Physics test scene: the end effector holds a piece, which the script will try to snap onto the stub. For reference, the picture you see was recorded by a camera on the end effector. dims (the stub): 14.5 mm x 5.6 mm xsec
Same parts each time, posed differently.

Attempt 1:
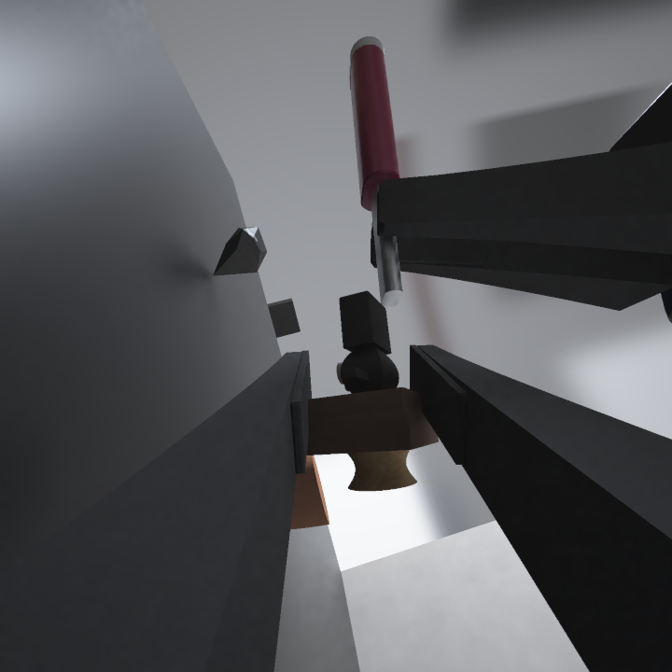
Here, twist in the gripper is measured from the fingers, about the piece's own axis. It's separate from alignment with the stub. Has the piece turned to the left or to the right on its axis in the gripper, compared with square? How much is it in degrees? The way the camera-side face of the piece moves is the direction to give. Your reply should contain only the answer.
25.3° left
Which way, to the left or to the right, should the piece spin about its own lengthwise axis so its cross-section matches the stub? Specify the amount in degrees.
25.3° right
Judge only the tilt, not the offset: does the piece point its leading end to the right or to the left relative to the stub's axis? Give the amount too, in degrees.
1.2° left
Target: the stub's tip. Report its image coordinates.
[391, 299]
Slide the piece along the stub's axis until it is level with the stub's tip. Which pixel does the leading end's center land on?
[363, 301]
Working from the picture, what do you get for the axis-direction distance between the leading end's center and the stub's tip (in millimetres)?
0.7

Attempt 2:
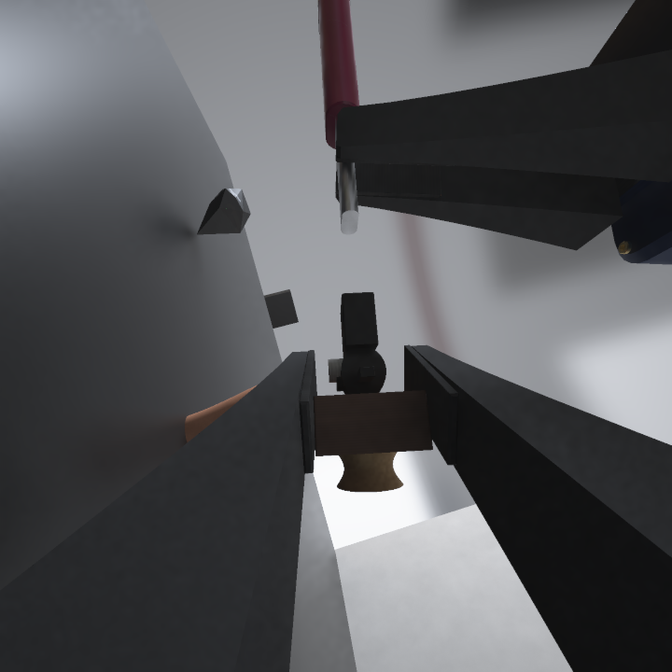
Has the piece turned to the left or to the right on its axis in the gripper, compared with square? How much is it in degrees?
0.0°
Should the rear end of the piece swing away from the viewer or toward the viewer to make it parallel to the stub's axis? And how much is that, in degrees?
0.0°
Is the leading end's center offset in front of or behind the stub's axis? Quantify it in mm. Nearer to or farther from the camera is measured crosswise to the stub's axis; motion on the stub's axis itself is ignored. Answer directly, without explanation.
0.0 mm
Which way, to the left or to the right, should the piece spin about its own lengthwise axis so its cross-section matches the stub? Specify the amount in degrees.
0.0°
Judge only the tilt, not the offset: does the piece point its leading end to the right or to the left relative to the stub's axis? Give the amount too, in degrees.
0.0°
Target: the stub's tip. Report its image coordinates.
[349, 223]
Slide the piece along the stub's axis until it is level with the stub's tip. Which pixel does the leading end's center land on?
[349, 223]
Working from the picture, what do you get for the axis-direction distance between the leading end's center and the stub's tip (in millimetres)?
29.6

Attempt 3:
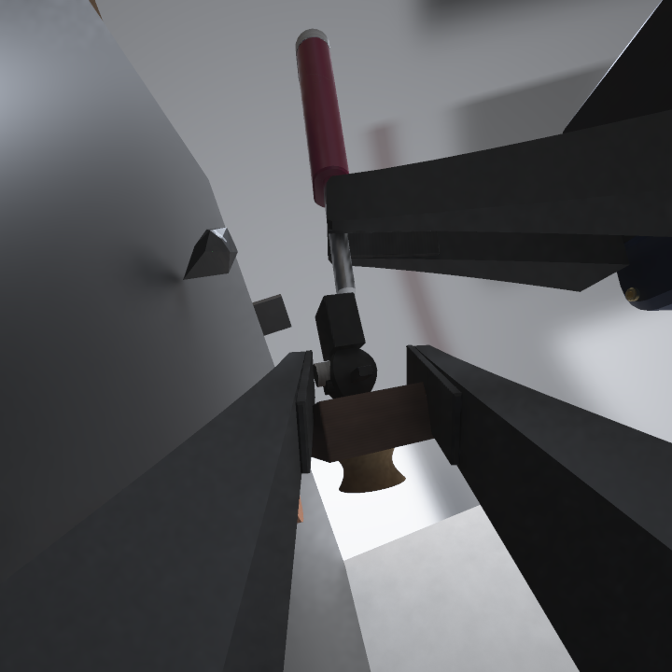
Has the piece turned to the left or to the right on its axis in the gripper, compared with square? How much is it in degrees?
11.2° right
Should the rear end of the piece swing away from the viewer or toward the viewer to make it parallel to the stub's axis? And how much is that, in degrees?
0.6° toward
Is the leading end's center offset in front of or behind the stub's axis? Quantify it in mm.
0.4 mm in front
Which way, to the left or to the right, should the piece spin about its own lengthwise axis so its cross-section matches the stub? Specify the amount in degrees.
11.1° left
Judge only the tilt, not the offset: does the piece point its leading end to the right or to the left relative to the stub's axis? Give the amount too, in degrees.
4.6° left
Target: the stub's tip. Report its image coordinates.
[346, 296]
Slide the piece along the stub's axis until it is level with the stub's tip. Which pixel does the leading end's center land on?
[332, 297]
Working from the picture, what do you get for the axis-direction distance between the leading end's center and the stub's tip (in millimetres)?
2.5

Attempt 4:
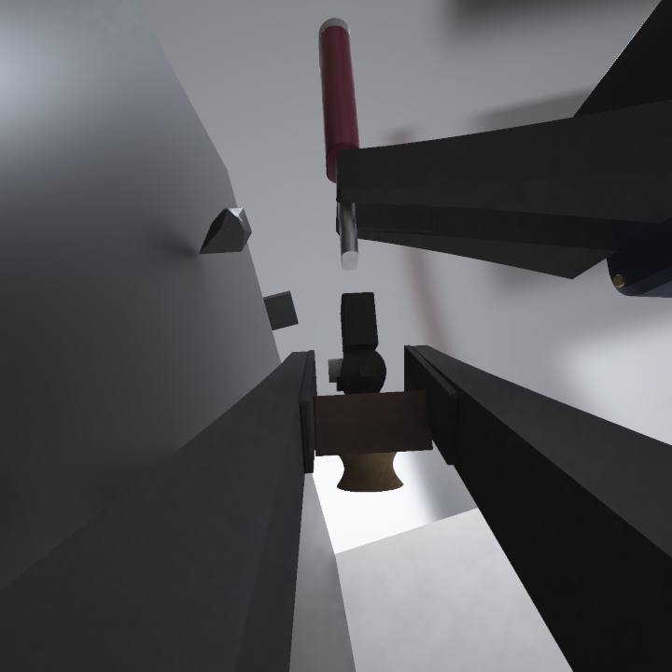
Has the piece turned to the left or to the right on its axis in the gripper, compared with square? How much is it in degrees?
0.0°
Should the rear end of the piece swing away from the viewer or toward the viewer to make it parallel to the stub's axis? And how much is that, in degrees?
0.0°
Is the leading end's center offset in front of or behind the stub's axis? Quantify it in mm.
6.2 mm in front
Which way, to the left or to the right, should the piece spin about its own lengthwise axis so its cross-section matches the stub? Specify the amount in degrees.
0.0°
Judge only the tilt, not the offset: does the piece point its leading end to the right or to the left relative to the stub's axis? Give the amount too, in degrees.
0.0°
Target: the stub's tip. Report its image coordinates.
[349, 261]
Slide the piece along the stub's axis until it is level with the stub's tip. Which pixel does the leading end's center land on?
[351, 252]
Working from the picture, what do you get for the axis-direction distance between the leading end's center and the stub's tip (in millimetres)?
18.3
